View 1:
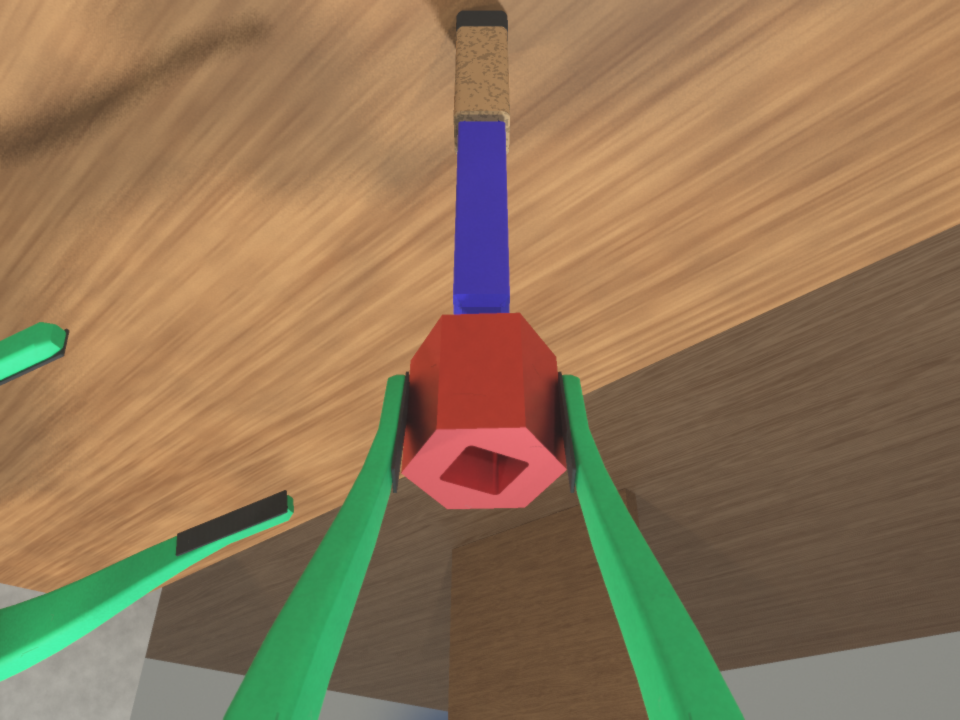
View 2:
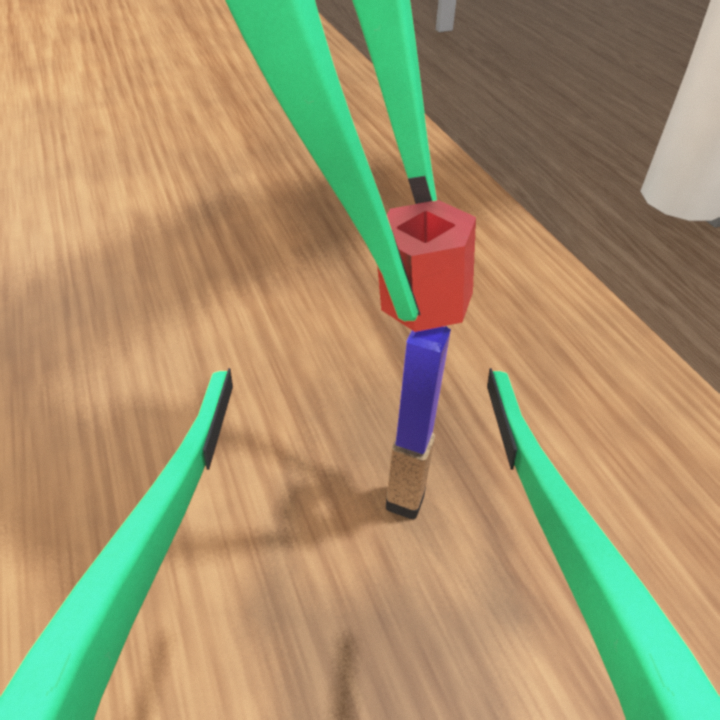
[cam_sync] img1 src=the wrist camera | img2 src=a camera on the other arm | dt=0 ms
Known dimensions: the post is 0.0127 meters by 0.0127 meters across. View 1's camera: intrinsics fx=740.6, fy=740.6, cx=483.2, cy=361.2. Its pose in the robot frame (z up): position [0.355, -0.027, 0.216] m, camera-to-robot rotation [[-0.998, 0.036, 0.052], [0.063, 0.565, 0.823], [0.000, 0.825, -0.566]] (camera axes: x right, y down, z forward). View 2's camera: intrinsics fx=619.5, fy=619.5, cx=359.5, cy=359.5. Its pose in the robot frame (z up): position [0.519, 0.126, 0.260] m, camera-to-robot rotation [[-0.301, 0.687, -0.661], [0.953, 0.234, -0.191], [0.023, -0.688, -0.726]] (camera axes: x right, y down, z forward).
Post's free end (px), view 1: (481, 318)
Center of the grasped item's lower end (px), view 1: (483, 357)
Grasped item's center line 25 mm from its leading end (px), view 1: (483, 454)
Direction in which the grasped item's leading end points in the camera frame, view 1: [0.00, -0.75, 0.66]
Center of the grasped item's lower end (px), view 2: (427, 302)
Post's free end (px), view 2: (429, 331)
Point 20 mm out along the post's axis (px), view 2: (436, 286)
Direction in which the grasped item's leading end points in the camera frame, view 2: [0.09, 0.72, 0.69]
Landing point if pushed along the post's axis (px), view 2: (423, 328)
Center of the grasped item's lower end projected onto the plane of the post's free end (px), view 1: (483, 312)

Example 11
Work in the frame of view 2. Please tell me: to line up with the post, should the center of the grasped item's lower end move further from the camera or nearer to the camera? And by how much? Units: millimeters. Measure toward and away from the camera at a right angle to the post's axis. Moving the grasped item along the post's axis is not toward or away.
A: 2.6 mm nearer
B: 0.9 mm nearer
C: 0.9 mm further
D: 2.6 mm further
B

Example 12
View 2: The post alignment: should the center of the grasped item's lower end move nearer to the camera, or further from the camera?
Nearer

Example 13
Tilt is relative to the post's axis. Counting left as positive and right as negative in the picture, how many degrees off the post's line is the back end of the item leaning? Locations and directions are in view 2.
7°

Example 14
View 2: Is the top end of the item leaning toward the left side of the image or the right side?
Left side

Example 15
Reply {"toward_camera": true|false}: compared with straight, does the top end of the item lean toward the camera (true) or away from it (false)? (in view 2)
{"toward_camera": false}

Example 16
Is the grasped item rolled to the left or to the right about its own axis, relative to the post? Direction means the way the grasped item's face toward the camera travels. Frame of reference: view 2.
Left

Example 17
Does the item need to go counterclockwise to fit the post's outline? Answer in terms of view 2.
Yes

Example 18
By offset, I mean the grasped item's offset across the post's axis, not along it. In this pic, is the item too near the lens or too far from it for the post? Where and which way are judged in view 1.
Too near

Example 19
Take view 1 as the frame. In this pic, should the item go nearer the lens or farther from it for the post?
Farther
